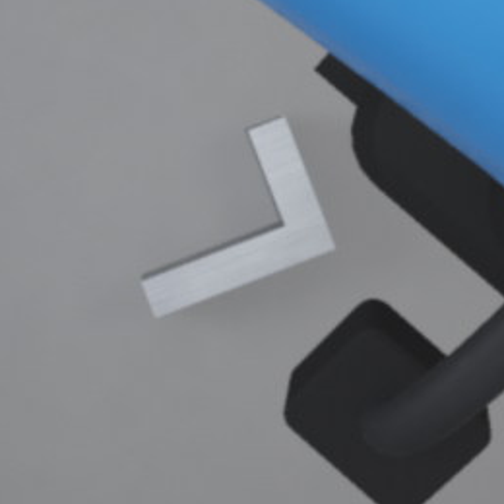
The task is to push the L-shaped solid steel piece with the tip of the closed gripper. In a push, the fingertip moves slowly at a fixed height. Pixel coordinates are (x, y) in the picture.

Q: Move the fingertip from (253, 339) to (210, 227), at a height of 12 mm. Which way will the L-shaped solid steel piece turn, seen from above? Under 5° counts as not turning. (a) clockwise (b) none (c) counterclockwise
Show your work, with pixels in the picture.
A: In the picture, it goes mostly up.
The center of mass is at (252, 229).
The push's line passes left of the center of mass.
Pushing up, left of the center of mass, turns it clockwise.
Answer: a
